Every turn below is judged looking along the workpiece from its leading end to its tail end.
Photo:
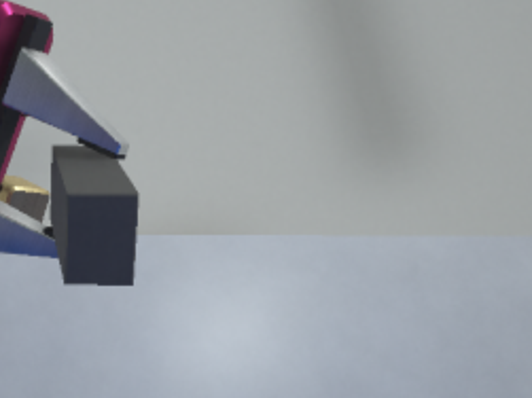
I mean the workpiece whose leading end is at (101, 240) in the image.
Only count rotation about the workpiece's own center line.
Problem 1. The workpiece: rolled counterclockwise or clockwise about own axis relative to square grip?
Counterclockwise

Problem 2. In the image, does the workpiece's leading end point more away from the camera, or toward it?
Toward

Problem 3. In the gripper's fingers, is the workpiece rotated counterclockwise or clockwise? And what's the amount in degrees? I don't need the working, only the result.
19.1° counterclockwise
